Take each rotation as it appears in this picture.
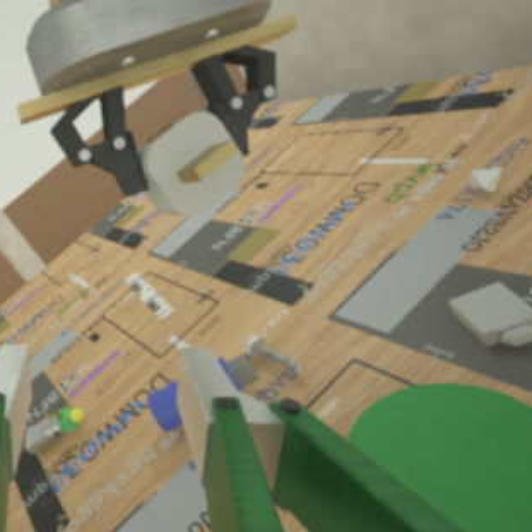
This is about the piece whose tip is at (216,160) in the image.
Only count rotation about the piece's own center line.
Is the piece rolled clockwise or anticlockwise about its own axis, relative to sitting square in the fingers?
Anticlockwise

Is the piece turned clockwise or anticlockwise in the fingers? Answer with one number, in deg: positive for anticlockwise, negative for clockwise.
18
